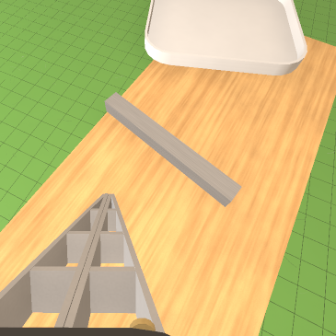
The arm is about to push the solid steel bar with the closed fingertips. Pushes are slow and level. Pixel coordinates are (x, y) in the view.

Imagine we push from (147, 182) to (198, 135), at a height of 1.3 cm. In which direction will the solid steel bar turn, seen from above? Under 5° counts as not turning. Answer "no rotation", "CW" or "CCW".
CCW
